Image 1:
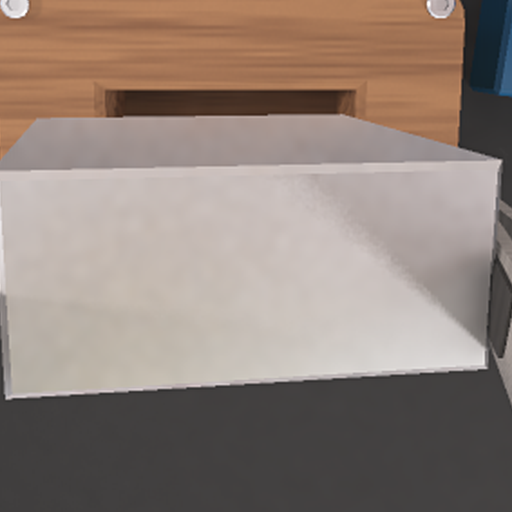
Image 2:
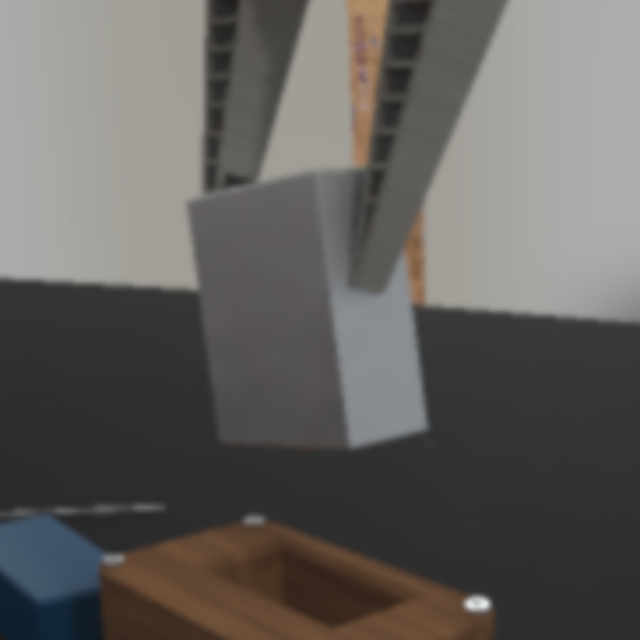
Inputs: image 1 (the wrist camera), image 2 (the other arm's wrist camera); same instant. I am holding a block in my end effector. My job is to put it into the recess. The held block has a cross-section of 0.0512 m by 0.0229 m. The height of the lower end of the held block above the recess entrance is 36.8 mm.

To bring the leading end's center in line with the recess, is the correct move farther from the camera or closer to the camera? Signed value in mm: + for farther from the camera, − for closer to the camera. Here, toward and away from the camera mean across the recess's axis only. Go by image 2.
3.7
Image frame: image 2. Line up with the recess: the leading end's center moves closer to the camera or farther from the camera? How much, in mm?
3.7 mm farther
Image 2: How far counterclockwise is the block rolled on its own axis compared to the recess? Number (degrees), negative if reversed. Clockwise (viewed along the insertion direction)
0.0
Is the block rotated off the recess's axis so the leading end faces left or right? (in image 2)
right
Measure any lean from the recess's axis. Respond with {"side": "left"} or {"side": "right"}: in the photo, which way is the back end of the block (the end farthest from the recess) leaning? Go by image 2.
{"side": "left"}
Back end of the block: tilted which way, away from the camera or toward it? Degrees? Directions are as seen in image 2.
Away from the camera, 7.3°
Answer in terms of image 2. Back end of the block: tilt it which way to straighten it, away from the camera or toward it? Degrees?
Toward the camera, 7.3°
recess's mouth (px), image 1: (230, 149)
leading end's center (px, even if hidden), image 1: (194, 183)
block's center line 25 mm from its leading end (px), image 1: (213, 211)
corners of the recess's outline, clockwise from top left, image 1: (103, 90), (357, 90), (353, 207), (107, 207)
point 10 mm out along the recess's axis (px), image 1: (230, 155)
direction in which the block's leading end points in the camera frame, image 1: [-0.16, -0.22, 0.96]
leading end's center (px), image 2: (319, 438)
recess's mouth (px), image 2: (305, 579)
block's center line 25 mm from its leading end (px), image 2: (305, 334)
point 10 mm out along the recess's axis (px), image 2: (303, 541)
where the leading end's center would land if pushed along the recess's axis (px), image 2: (324, 584)
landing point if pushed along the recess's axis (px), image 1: (202, 156)
